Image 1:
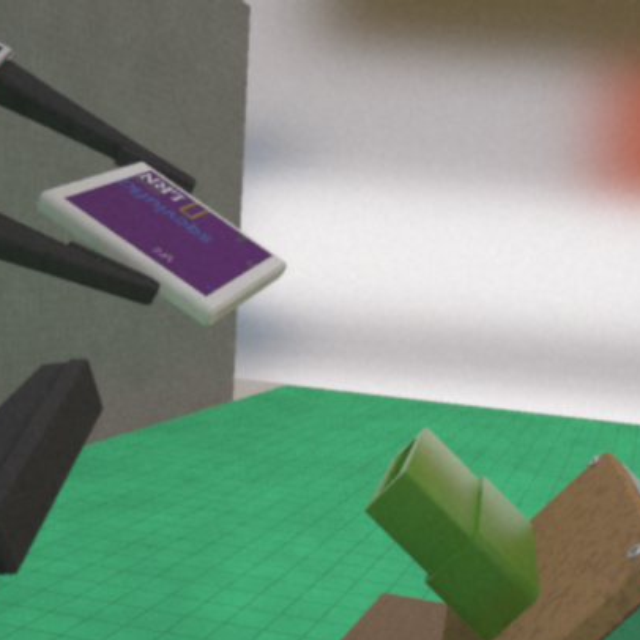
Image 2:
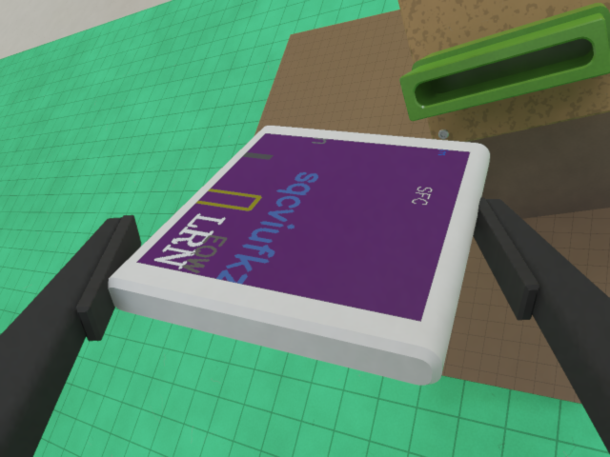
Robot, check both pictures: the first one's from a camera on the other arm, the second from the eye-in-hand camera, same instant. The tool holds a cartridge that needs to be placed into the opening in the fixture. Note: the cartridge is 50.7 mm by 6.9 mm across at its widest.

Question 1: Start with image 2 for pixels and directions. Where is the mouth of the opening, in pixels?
[496, 75]

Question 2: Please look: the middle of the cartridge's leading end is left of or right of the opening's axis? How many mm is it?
left, 17.9 mm

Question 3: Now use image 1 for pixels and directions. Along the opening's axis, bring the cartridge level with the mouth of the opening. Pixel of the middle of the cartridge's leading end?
[406, 449]

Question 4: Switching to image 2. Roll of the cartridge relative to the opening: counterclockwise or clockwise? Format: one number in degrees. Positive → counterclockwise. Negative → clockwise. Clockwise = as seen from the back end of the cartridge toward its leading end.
-19

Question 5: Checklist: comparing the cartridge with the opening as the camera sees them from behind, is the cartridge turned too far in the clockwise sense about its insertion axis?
Yes

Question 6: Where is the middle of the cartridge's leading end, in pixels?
[367, 146]

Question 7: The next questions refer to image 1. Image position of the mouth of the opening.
[398, 463]

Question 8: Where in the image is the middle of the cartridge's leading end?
[251, 293]

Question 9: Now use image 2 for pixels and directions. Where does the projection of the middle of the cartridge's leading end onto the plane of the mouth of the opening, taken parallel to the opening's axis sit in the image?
[435, 91]

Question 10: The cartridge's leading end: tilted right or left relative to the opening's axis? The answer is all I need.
left

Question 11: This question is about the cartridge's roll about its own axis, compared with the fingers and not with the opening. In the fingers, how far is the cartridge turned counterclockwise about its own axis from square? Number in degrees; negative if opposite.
3

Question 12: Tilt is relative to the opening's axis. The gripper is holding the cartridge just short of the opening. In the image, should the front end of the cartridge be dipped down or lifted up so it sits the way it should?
down

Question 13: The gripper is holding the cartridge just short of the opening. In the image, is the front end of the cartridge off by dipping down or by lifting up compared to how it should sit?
up

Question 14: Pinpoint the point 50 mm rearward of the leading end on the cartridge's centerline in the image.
[272, 297]

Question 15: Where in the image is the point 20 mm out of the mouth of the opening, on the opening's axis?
[487, 87]

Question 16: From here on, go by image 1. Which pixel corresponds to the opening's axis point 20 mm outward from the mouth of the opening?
[347, 413]

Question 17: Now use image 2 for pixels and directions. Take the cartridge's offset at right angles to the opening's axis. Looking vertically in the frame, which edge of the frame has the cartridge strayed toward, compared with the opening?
The bottom edge
